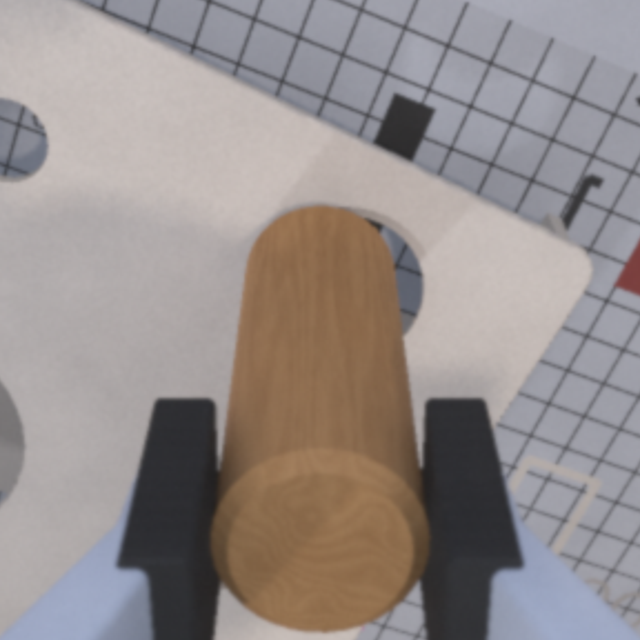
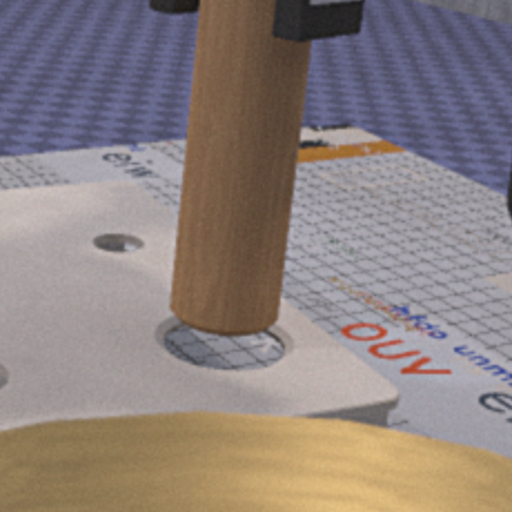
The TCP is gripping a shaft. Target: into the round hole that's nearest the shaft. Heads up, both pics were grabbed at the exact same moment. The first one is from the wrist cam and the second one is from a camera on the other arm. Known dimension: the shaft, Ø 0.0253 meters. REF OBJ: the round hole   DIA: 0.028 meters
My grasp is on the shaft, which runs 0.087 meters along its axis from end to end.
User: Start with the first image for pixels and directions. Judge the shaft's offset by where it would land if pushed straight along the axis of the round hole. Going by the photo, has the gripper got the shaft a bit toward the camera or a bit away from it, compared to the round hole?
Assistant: A bit toward the camera, 5.0 mm.
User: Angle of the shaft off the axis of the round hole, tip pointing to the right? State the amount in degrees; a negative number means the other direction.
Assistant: +0.5
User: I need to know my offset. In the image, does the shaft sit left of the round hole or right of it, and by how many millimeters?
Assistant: Left of it, 3.9 mm
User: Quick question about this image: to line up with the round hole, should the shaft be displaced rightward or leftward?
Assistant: It should be displaced rightward.
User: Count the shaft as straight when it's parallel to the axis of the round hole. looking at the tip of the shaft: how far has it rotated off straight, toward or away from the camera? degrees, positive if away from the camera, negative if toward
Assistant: +3.0°
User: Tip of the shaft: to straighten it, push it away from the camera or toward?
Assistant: Toward
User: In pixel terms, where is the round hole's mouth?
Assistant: (344, 294)
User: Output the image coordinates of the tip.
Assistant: (320, 274)
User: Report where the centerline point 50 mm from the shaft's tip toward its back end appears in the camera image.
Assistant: (320, 407)
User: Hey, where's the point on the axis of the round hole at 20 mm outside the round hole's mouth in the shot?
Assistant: (347, 348)
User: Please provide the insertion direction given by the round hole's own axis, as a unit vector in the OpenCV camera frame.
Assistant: [-0.01, -0.56, 0.83]
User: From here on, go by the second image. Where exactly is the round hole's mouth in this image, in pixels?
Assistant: (224, 338)
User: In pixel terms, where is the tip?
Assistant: (223, 318)
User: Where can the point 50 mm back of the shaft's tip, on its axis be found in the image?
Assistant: (246, 108)
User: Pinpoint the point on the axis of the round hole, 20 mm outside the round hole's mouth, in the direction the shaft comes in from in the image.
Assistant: (232, 256)
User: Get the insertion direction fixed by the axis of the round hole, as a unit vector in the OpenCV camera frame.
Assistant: [-0.08, 0.96, 0.29]
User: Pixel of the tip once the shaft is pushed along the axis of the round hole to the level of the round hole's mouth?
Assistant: (222, 327)
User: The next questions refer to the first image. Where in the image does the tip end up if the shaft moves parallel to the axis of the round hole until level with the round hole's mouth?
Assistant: (320, 269)
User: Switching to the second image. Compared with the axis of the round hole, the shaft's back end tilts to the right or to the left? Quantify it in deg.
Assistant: Right, 1.1°
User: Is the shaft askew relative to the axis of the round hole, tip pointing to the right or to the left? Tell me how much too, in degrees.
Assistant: Left, 1.1°
